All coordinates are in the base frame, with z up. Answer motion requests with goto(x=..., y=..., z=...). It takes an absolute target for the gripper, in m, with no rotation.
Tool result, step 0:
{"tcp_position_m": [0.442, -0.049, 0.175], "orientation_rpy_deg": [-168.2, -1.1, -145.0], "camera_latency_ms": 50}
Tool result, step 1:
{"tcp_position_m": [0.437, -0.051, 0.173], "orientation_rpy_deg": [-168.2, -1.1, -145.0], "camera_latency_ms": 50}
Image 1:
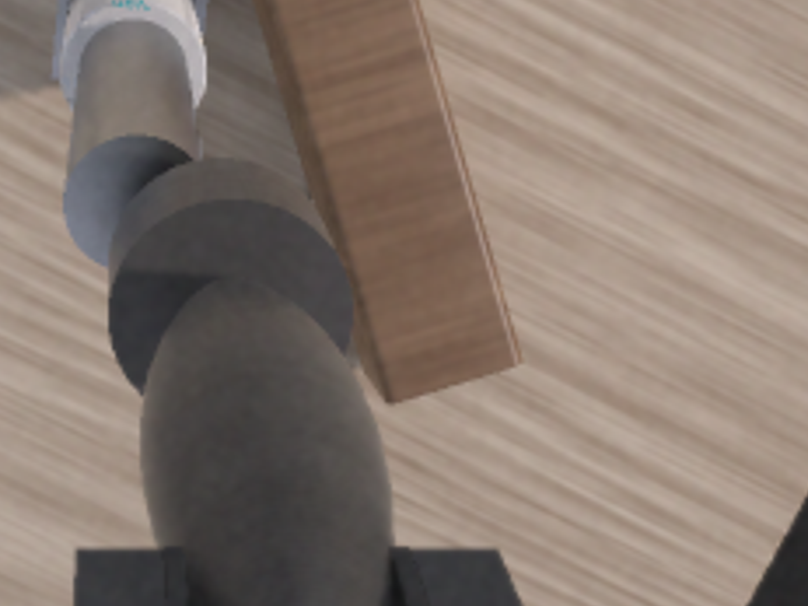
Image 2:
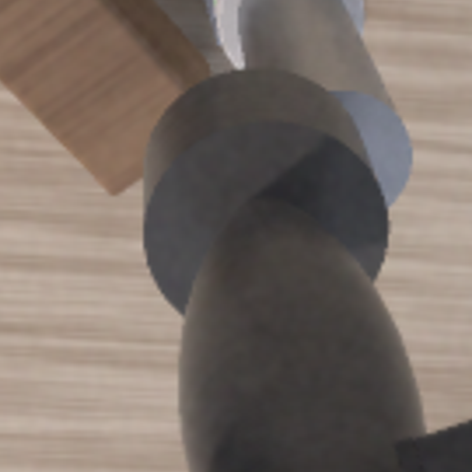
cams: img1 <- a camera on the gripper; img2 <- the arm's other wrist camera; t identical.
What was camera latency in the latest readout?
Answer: 50 ms

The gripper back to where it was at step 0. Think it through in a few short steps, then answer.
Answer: Now at [0.437, -0.051, 0.173]
Move by [0.005, 0.002, 0.002]
x: 0.437 + 0.005 = 0.442
y: -0.051 + 0.002 = -0.049
z: 0.173 + 0.002 = 0.175
Answer: goto(x=0.442, y=-0.049, z=0.175)
